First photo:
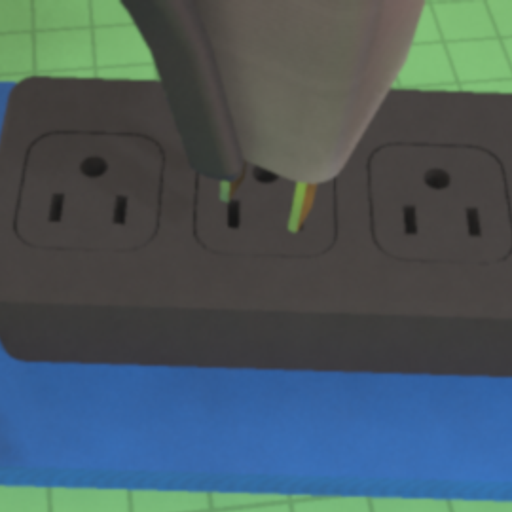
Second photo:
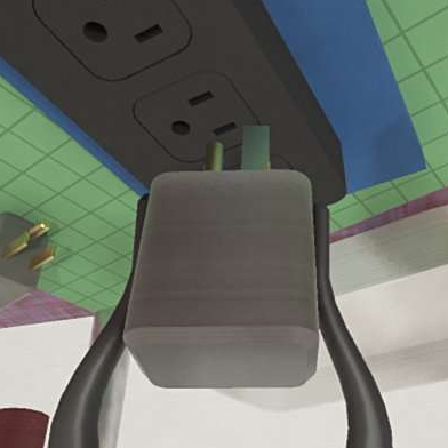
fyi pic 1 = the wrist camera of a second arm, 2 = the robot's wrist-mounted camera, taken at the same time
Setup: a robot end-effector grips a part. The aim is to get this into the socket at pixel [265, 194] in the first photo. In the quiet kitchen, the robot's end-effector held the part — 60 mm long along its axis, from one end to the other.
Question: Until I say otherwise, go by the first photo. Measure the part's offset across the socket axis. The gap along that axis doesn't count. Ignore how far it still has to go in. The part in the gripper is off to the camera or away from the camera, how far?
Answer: To the camera, 14 mm.
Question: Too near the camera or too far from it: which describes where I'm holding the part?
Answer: Too near the camera.
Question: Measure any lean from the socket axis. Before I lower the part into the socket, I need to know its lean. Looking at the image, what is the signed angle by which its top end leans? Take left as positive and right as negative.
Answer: -2.9°
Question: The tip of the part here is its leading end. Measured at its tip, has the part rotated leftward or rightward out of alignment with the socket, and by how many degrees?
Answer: Leftward, 2.9°
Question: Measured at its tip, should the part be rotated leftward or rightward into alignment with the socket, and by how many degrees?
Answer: Rightward, 2.9°
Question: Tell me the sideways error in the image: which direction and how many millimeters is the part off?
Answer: Right, 2 mm
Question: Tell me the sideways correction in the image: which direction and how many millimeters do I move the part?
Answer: Left, 2 mm
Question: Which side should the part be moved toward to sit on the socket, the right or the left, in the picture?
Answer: left
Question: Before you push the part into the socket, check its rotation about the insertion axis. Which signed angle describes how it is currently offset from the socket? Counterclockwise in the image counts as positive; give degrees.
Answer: -25.3°
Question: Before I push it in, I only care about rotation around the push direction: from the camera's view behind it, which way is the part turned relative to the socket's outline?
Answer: Clockwise
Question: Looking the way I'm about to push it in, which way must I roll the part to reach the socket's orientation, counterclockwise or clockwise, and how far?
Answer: Counterclockwise, 25.3°.
